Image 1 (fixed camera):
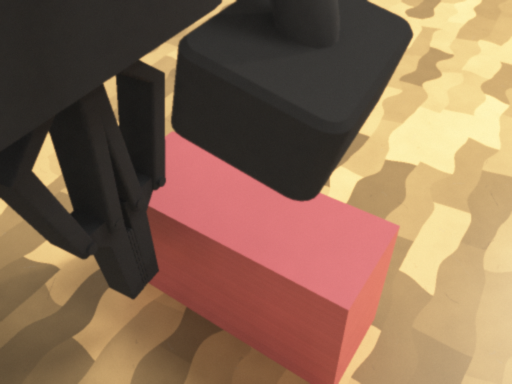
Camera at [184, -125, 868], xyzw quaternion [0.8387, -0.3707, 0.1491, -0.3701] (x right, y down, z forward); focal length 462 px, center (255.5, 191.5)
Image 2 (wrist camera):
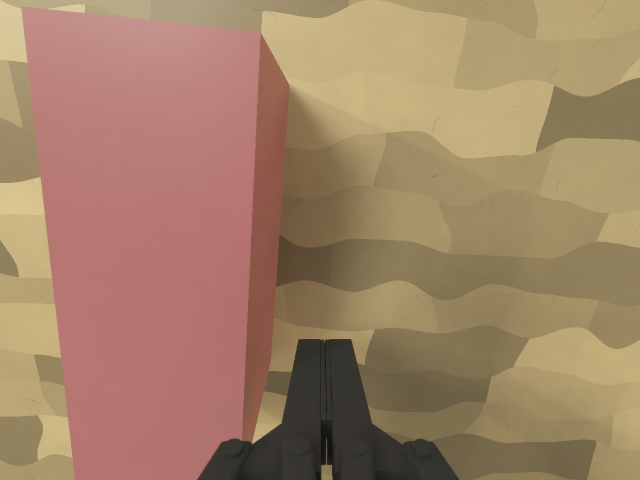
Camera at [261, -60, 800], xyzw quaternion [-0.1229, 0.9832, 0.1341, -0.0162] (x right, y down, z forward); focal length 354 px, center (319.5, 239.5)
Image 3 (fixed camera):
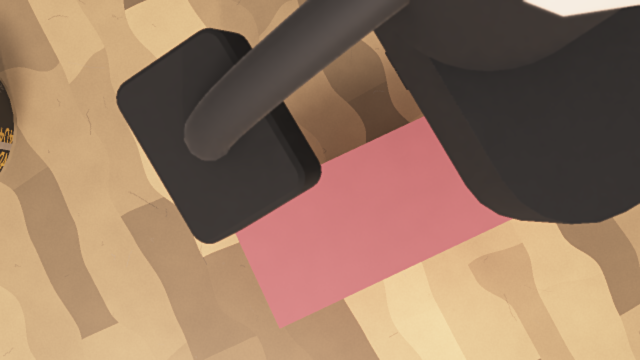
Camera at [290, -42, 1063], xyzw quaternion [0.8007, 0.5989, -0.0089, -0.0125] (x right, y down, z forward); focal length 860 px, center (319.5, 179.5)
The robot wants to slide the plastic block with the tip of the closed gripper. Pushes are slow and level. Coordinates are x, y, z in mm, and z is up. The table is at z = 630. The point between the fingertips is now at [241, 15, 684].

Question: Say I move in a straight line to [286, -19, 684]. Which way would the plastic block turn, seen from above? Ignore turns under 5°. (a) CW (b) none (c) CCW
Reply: c

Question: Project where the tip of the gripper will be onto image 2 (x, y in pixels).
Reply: [219, 242]
